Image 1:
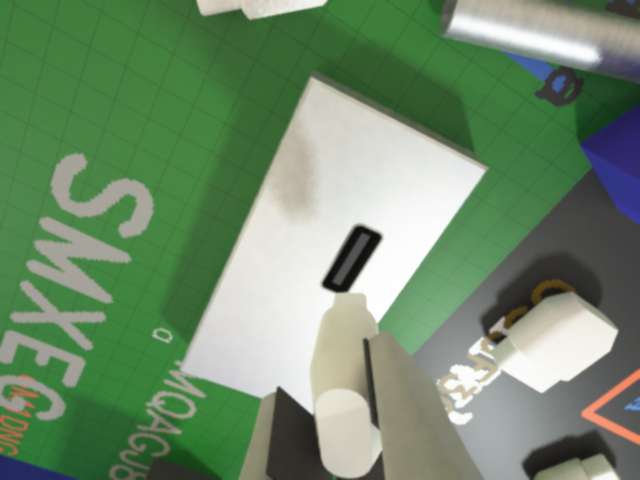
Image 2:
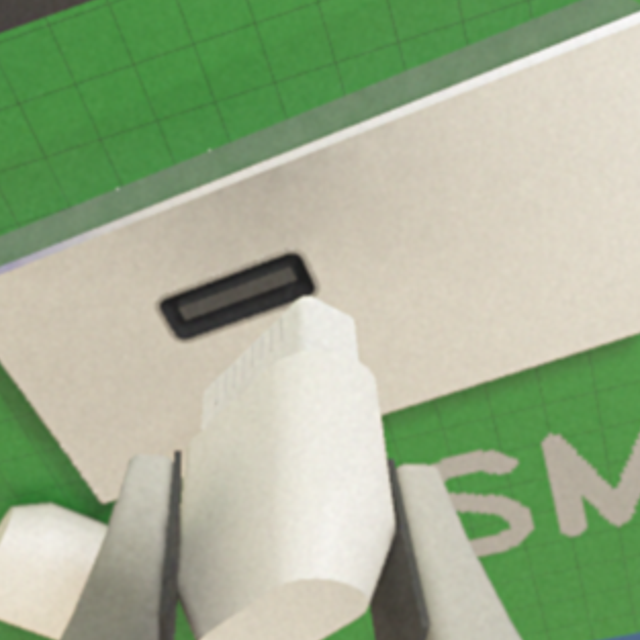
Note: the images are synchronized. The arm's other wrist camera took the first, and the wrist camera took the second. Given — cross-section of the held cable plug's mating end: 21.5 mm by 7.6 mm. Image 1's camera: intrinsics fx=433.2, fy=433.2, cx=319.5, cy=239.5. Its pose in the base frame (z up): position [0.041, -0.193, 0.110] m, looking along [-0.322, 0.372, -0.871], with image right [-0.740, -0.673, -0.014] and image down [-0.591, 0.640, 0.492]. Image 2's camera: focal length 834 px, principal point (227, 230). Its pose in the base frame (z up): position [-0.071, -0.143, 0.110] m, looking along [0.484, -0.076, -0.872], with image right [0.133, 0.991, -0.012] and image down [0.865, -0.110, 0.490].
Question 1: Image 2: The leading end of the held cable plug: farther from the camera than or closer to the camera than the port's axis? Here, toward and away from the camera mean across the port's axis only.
Closer

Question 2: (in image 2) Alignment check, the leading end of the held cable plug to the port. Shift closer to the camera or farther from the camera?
Farther

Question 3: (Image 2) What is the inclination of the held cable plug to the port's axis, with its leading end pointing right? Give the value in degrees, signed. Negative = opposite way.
1.4

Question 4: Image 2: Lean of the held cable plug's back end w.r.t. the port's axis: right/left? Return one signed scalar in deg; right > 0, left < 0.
-1.4
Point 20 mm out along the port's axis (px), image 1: (355, 308)
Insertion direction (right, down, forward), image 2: [0.01, -0.49, 0.87]

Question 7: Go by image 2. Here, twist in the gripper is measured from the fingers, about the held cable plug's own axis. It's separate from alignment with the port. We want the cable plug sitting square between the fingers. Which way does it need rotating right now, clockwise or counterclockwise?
It needs rotating counterclockwise, by 31.4°.

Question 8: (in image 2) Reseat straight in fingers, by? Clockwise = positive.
-31.4°
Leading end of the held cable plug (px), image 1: (353, 333)
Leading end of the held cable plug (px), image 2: (275, 359)
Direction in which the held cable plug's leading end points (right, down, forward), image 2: [0.03, -0.64, 0.77]
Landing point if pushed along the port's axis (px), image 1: (349, 282)
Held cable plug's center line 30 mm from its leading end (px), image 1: (344, 431)
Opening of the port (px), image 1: (350, 261)
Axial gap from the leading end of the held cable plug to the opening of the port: 20.5 mm
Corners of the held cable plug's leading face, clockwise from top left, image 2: (198, 395), (304, 291), (359, 320), (249, 417)
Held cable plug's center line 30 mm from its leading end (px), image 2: (279, 615)

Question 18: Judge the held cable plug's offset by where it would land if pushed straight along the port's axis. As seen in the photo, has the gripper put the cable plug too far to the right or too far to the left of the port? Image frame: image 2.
It has put it too far to the right.

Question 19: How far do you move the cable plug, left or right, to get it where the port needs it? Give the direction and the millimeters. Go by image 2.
4.7 mm left

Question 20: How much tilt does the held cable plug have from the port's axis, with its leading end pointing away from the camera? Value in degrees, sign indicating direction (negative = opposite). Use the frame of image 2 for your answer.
-10.5
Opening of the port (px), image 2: (236, 297)
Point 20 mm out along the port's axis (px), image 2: (236, 390)

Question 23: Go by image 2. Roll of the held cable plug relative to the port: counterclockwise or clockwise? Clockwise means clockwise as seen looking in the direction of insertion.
Counterclockwise
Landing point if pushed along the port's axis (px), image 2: (269, 266)
